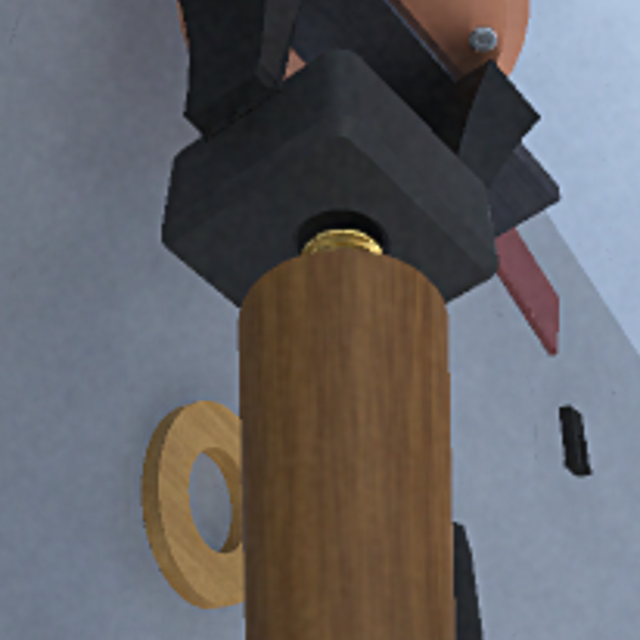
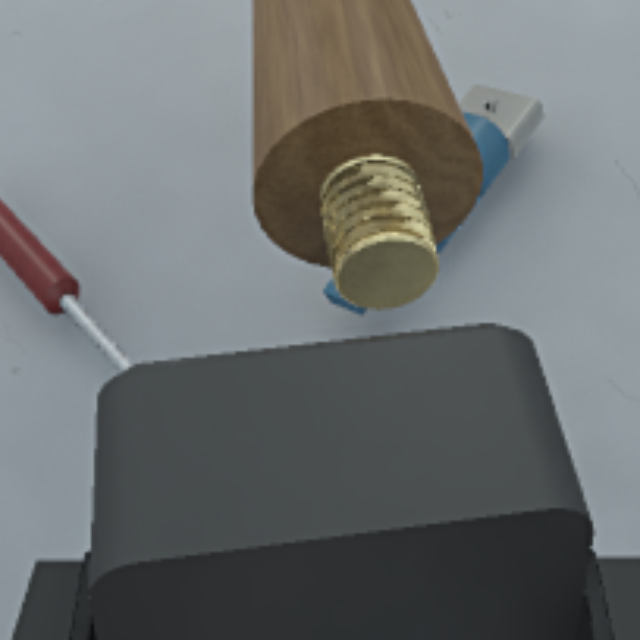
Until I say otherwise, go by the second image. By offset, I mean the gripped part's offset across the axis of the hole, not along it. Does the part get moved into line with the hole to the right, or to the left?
left
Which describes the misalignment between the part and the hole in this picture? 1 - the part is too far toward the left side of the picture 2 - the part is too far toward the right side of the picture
2
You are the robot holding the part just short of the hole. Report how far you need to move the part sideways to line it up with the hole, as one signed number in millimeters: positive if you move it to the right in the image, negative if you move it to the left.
-7.1 mm
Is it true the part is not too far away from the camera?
Yes
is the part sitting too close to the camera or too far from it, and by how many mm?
too close to the camera, 4.6 mm
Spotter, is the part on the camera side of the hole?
Yes
